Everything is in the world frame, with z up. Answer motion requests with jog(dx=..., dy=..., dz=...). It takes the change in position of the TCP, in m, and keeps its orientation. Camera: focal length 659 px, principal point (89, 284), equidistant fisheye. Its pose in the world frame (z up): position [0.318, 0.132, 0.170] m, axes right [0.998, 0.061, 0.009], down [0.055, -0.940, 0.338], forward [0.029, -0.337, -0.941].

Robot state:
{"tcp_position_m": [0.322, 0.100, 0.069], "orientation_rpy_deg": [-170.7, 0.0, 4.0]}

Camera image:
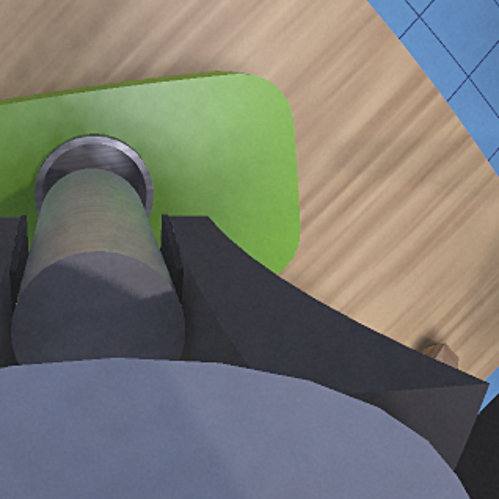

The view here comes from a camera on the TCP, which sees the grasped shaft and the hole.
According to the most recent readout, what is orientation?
[-170.7, 0.0, 4.0]
